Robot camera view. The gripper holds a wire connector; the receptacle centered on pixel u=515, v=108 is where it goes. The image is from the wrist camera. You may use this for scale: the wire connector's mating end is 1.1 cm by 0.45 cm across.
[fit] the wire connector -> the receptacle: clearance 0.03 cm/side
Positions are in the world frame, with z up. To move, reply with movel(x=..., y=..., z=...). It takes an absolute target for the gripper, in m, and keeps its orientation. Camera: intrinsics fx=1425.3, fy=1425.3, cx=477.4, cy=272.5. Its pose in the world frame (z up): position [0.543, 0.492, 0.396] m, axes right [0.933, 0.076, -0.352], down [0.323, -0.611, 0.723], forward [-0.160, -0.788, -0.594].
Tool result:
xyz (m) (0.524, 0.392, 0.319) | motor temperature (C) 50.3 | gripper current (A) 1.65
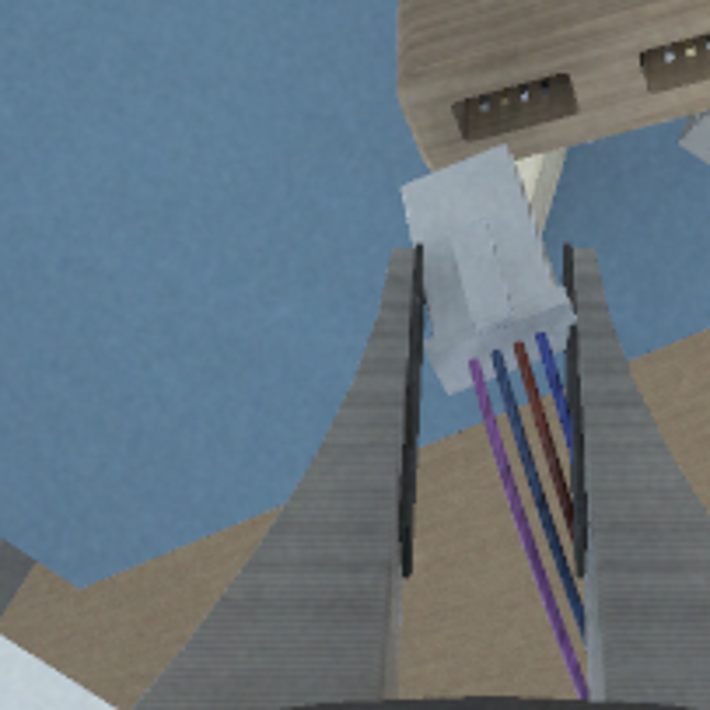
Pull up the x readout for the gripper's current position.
0.524 m
